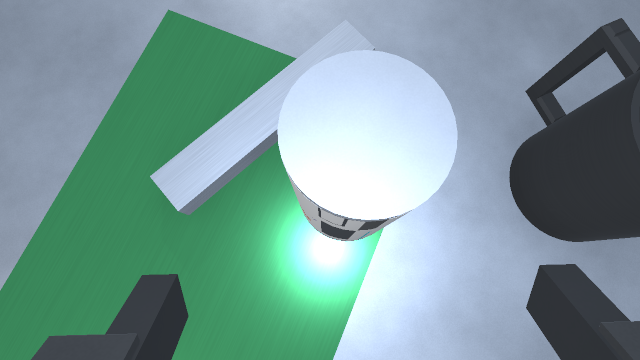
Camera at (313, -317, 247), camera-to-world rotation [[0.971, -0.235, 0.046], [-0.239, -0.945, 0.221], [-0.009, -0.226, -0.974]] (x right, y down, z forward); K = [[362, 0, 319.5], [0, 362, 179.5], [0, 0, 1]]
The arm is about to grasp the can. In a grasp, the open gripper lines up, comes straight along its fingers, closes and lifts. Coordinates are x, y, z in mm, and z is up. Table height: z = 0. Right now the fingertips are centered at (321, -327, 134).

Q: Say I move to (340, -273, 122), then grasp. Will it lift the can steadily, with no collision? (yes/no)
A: yes

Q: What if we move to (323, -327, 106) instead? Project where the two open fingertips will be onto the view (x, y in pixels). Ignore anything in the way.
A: (217, 287) and (494, 280)

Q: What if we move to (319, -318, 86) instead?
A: (216, 265) and (455, 259)
